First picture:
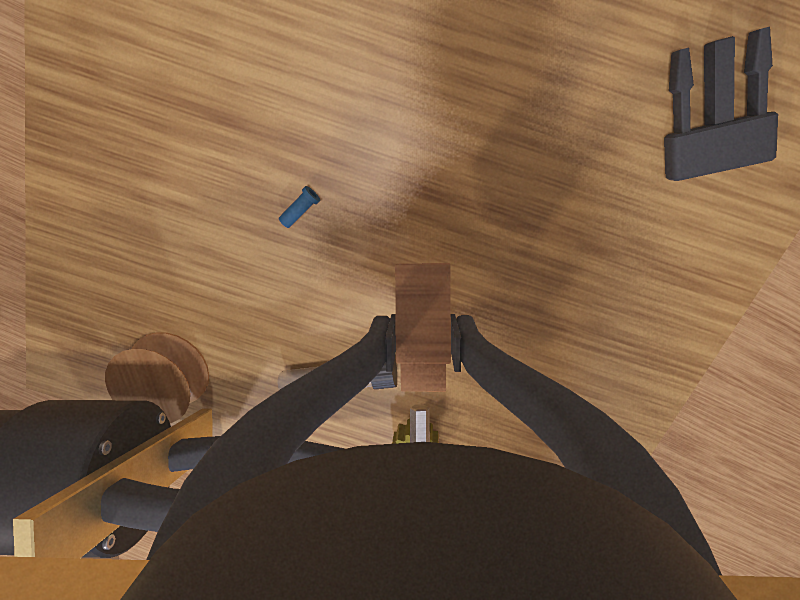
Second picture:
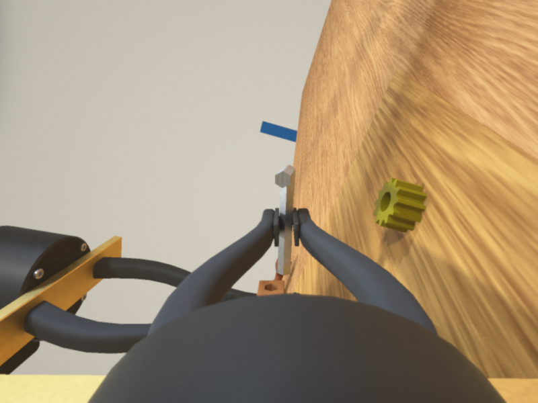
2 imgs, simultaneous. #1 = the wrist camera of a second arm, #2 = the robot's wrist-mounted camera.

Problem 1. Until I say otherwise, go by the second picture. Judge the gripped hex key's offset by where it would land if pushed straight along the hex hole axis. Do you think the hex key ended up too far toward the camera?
Yes
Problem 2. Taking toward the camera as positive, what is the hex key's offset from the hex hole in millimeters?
1.6 mm
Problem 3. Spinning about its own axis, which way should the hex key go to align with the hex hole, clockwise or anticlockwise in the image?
It should go anticlockwise.
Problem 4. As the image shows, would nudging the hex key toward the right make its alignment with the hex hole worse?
Yes
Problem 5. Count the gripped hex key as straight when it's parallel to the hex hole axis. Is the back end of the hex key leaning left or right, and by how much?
Right, 3°
